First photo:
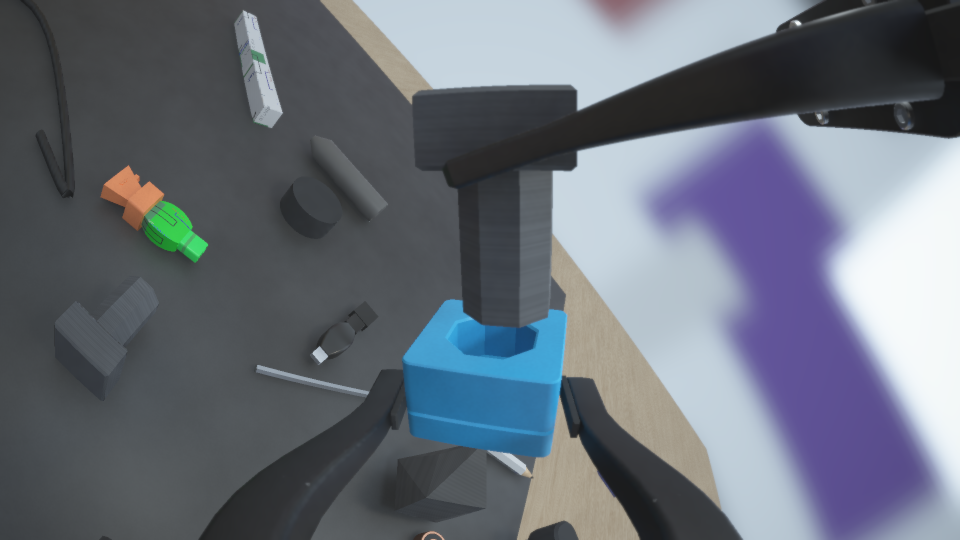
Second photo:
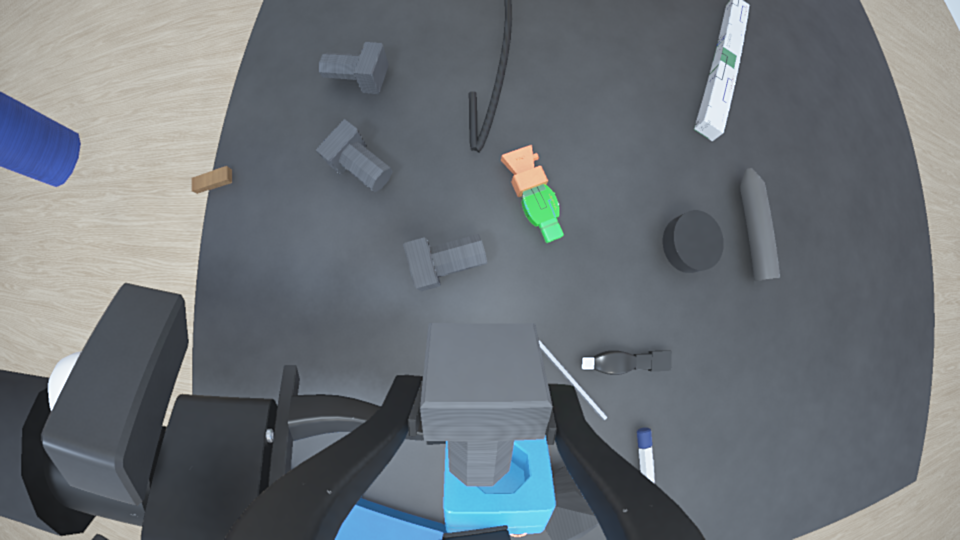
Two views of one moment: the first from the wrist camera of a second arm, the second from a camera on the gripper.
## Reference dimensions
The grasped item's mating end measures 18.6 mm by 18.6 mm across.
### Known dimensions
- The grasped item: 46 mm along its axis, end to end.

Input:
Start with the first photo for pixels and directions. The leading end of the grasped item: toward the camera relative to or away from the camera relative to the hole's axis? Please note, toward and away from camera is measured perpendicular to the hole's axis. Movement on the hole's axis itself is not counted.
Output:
Toward
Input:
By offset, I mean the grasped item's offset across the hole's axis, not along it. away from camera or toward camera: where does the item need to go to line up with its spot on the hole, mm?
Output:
away from camera, 7.6 mm
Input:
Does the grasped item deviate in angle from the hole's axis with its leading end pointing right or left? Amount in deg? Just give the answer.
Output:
Right, 2.0 deg
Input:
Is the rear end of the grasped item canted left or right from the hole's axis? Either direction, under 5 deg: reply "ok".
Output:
ok
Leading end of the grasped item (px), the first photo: (507, 307)
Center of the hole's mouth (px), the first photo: (493, 333)
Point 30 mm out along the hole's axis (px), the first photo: (495, 217)
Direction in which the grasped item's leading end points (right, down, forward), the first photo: [0.03, 0.95, 0.32]
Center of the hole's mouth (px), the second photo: (498, 465)
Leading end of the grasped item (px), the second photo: (478, 461)
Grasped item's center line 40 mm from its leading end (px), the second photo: (483, 377)
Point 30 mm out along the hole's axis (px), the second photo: (504, 416)
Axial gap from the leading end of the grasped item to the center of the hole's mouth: 11.2 mm
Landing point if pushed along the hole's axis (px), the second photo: (477, 476)
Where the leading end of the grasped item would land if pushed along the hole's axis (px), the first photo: (505, 350)
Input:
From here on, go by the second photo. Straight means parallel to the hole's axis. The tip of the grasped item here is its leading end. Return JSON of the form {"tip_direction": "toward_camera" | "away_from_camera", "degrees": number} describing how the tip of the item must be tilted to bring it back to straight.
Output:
{"tip_direction": "away_from_camera", "degrees": 2.1}
